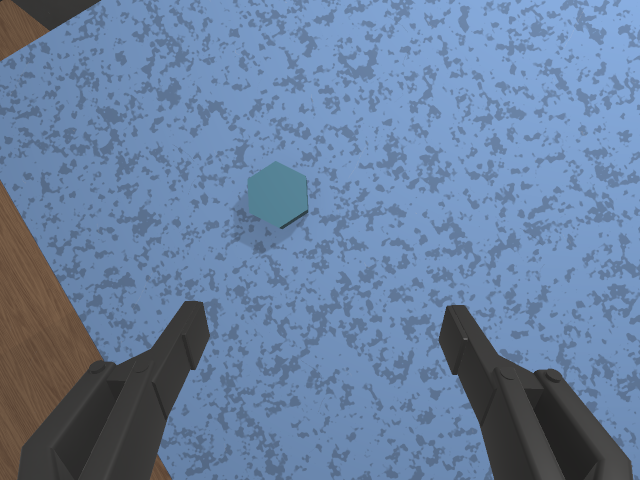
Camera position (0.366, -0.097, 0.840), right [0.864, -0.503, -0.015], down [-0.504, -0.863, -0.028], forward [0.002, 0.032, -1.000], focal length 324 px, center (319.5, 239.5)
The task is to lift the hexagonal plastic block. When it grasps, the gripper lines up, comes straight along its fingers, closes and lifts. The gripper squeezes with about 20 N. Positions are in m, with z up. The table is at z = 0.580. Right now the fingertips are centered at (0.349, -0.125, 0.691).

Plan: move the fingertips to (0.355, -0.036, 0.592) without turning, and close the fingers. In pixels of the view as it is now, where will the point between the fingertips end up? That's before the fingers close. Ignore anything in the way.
(272, 188)

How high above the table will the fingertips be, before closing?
0.012 m

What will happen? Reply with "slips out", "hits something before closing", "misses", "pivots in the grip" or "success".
success
